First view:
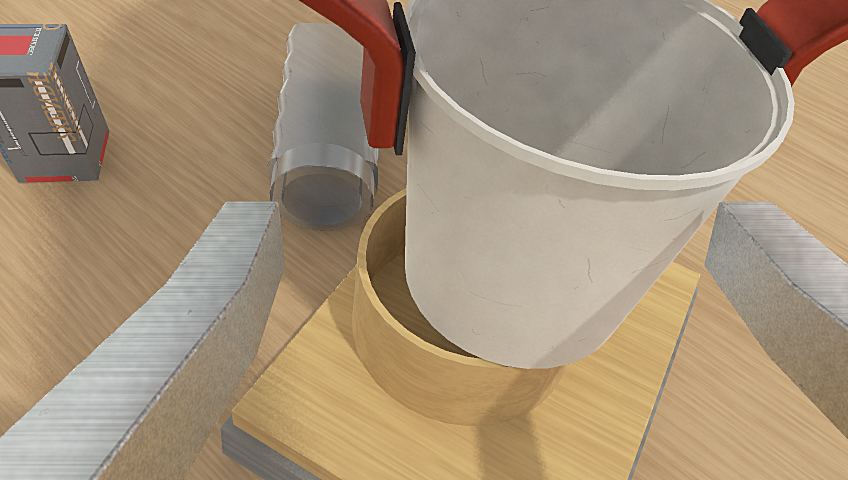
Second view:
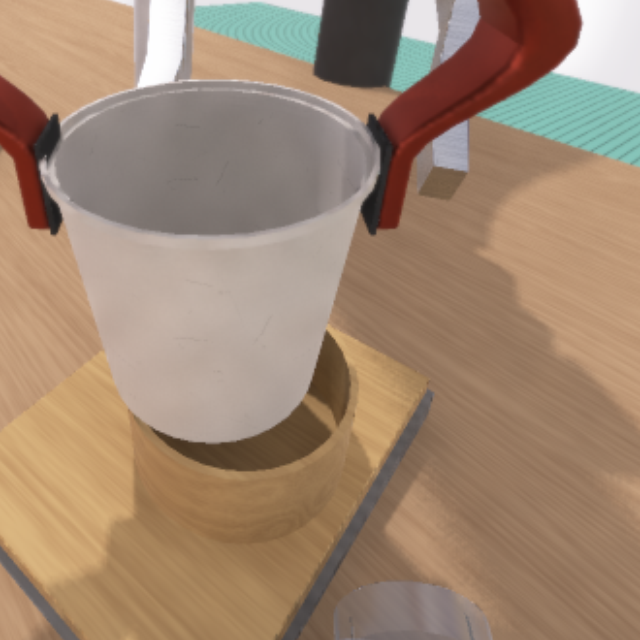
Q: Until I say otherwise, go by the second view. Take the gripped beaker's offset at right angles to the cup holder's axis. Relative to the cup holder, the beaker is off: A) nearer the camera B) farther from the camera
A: B
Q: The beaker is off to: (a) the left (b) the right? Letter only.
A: a
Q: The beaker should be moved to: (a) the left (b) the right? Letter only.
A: b
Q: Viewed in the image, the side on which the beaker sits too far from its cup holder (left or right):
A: Left
